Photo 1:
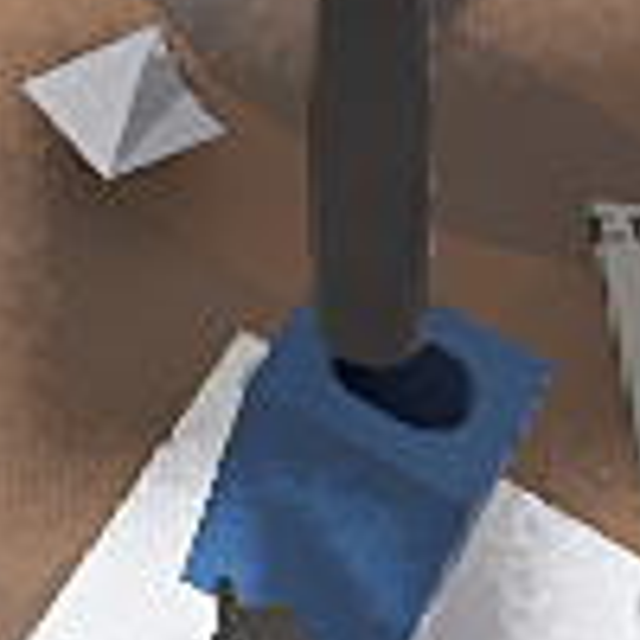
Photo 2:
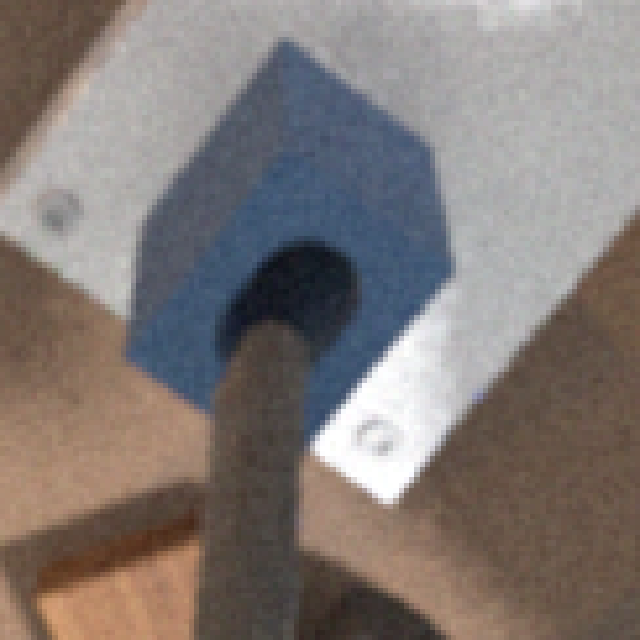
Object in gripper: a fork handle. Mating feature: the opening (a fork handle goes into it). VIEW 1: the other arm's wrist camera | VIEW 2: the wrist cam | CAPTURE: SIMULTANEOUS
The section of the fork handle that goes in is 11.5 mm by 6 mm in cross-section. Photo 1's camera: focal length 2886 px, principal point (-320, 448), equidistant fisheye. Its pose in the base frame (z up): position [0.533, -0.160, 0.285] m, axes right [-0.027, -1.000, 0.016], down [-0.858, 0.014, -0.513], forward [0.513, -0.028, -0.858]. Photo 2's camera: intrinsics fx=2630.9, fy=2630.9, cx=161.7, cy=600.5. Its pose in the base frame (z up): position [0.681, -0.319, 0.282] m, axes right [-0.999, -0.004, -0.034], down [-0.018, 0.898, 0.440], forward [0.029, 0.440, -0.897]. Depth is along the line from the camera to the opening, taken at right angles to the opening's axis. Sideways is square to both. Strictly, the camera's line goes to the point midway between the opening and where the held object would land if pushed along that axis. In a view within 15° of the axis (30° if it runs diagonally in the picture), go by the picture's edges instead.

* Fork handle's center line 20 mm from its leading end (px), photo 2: (253, 479)
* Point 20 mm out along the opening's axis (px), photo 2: (290, 397)
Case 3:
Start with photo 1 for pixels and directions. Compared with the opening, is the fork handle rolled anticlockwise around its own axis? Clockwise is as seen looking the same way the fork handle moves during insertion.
Yes
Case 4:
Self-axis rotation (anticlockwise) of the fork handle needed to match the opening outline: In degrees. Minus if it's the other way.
-10
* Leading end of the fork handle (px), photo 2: (261, 354)
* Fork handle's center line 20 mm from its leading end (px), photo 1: (369, 227)
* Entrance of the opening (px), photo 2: (288, 315)
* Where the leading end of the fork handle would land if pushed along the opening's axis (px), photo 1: (365, 353)
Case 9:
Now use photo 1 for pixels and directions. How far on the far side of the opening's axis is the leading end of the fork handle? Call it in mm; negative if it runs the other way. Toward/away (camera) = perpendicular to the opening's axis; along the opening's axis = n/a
0
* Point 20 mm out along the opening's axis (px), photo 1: (452, 256)
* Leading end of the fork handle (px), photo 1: (367, 349)
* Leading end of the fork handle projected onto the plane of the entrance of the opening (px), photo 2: (261, 351)
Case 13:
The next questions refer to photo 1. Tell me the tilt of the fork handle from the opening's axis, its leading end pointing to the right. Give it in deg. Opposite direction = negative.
11
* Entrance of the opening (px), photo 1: (403, 374)
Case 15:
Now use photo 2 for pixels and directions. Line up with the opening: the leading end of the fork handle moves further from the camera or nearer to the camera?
Nearer
